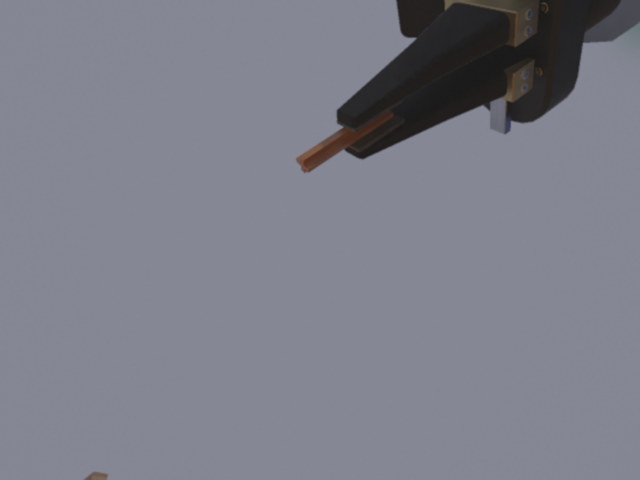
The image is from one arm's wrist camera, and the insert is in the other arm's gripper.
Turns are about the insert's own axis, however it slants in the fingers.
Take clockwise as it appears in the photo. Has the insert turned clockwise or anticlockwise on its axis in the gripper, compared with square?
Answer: Clockwise

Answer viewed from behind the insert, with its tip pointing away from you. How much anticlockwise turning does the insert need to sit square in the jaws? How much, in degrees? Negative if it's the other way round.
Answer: -17.0

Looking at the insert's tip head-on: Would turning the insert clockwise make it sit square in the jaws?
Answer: No
